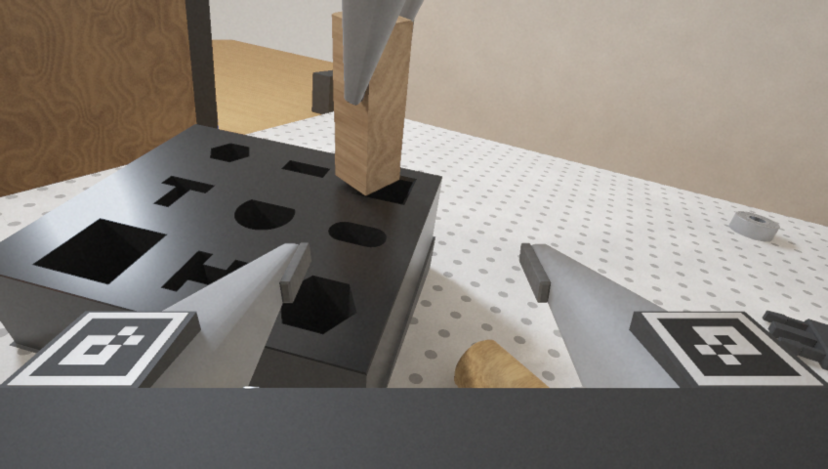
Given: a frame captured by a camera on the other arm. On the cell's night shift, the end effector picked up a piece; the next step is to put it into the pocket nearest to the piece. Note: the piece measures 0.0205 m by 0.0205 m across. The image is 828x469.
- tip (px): (367, 178)
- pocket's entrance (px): (385, 185)
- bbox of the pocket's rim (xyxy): [355, 170, 413, 203]
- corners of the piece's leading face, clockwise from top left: (337, 176), (369, 162), (397, 180), (365, 195)
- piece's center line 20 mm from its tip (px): (368, 138)
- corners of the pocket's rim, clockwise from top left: (370, 170), (413, 179), (402, 203), (355, 192)
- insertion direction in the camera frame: [-0.11, 0.78, 0.61]
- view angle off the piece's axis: 57 degrees
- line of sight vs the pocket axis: 59 degrees
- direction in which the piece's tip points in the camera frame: [-0.10, 0.75, 0.65]
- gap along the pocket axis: 2.6 mm
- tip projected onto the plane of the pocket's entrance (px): (367, 183)
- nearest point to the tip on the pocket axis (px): (385, 181)

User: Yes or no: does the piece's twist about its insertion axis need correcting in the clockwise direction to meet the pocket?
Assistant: No

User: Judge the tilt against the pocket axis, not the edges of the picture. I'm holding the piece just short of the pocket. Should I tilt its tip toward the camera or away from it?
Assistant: Toward the camera.

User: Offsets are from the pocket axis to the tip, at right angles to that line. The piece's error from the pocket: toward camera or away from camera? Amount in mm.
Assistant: Away from camera, 1.3 mm.

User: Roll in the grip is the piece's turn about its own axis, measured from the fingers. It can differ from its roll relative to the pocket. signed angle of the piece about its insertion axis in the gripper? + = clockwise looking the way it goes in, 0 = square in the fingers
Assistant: +30°

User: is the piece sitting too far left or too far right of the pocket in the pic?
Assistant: too far left

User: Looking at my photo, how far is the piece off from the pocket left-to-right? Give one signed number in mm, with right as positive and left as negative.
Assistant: -8.3 mm
